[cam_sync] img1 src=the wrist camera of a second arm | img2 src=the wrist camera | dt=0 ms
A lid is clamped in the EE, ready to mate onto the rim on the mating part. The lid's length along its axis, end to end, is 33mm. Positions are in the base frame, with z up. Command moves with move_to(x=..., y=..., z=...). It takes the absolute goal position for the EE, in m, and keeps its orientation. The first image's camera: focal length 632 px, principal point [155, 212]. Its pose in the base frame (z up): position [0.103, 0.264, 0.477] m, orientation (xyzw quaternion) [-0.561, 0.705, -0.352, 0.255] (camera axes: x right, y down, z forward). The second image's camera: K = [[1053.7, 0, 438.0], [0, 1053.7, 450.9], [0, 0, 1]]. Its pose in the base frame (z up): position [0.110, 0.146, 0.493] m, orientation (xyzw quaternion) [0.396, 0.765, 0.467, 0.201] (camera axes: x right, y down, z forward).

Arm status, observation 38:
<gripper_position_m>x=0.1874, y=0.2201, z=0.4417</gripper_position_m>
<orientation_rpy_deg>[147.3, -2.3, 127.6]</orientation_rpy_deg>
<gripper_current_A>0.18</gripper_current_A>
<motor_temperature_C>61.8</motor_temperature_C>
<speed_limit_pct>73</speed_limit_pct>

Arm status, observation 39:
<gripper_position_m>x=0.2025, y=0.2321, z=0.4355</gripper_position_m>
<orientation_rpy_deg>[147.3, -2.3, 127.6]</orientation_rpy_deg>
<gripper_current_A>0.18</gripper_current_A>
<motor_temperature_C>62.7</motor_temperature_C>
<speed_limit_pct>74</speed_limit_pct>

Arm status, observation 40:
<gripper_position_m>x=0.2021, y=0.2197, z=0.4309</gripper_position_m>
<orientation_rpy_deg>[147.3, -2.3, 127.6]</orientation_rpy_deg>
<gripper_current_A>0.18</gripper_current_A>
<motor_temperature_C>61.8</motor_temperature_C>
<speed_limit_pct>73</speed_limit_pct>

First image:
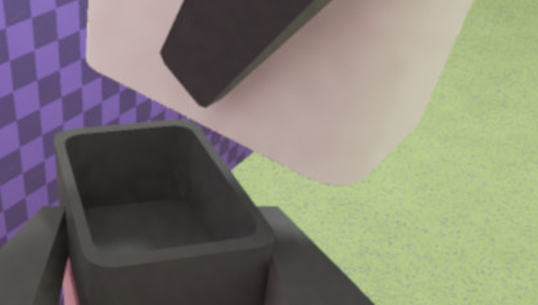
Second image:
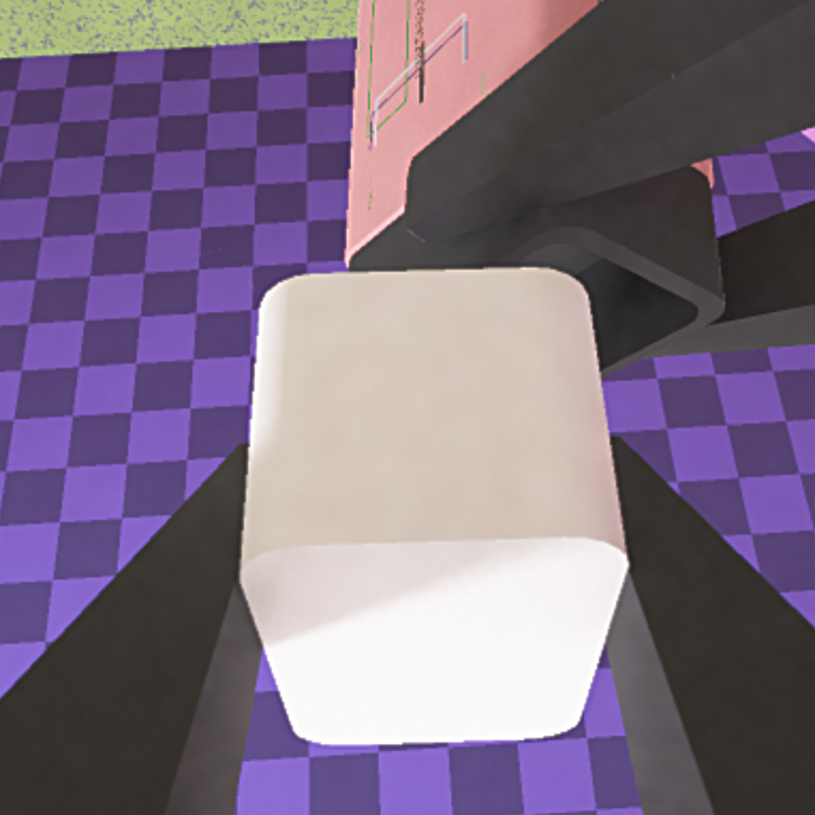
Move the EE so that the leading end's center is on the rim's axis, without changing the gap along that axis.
move_to(x=0.2037, y=0.2382, z=0.4308)
